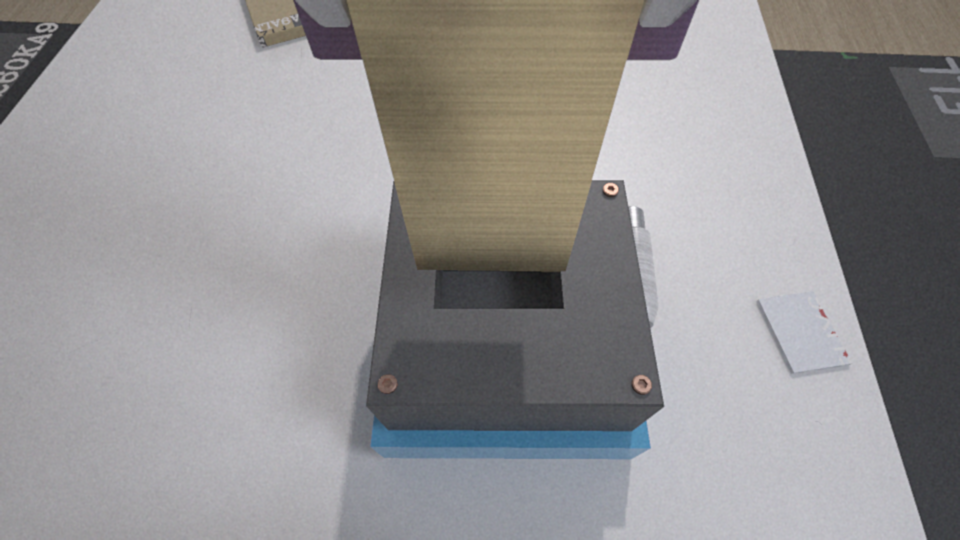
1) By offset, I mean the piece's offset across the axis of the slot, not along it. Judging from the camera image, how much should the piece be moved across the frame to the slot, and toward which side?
2.1 mm toward the right

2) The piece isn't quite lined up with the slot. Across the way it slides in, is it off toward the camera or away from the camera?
toward

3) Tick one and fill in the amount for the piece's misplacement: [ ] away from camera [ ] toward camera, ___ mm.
Toward camera, 5.6 mm

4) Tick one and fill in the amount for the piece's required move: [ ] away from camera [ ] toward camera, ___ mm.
Away from camera, 5.6 mm
